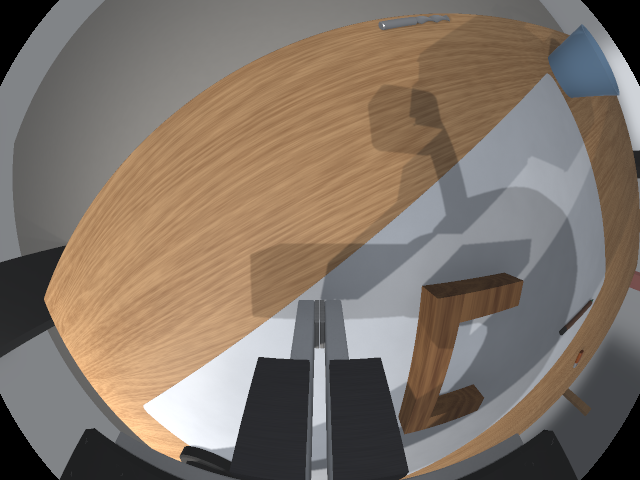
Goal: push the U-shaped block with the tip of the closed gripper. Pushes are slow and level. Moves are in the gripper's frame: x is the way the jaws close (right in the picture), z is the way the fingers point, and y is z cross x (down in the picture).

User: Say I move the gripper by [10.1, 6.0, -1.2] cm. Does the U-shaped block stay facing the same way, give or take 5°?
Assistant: Yes
